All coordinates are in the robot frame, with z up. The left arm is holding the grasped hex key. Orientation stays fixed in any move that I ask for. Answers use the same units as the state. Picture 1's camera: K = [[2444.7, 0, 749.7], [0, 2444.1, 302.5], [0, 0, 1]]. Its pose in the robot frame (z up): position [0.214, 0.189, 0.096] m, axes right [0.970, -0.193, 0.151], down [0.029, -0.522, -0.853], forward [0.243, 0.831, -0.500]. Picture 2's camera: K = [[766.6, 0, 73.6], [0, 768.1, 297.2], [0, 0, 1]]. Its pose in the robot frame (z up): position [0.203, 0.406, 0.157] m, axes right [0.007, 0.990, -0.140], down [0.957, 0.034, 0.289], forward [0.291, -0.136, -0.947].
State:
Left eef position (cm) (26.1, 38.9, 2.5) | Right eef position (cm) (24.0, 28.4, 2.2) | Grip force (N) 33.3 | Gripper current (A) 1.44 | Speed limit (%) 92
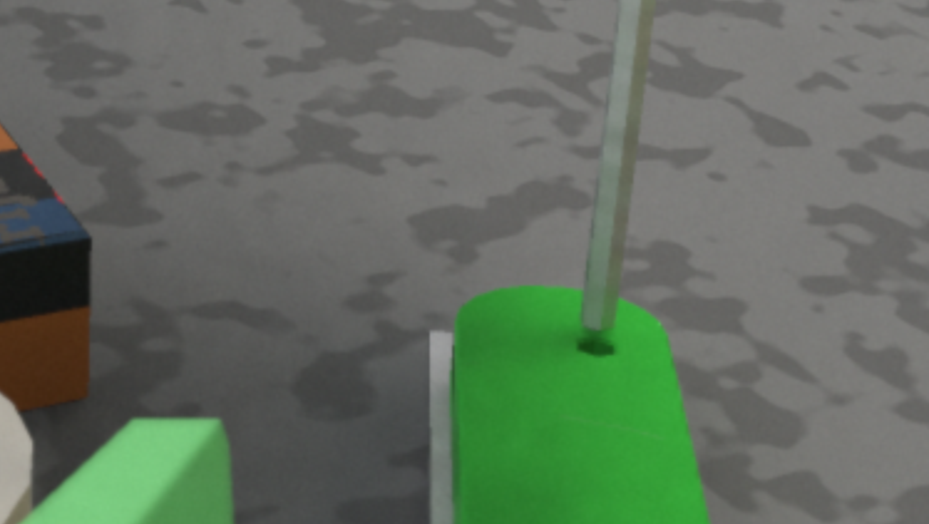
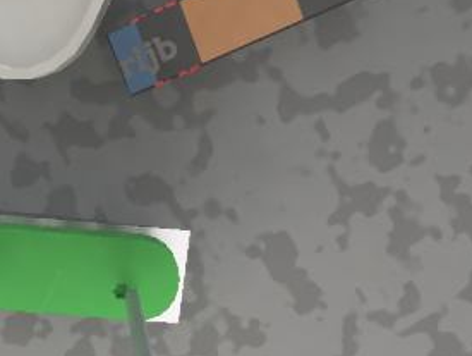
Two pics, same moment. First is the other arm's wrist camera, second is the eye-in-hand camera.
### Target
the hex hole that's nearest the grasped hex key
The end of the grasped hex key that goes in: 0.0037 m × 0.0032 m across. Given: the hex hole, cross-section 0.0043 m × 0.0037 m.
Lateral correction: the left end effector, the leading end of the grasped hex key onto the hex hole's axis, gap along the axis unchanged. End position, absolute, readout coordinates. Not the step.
(26.1, 38.6, 2.5)

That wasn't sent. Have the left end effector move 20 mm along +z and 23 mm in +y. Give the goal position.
(26.1, 41.2, 4.5)
